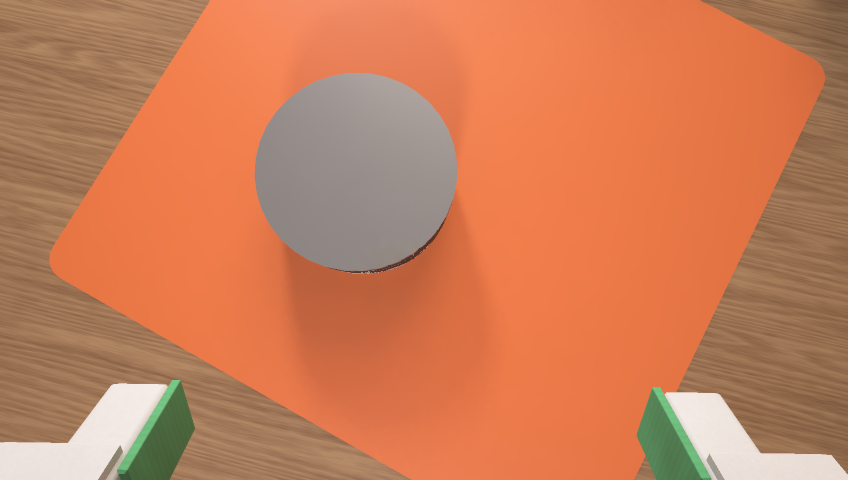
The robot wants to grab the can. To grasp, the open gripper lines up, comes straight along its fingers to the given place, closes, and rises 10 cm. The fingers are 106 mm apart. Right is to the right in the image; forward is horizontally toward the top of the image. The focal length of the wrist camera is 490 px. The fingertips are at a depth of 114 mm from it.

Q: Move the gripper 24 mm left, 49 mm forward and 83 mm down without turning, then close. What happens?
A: It slips out as the fingers close.
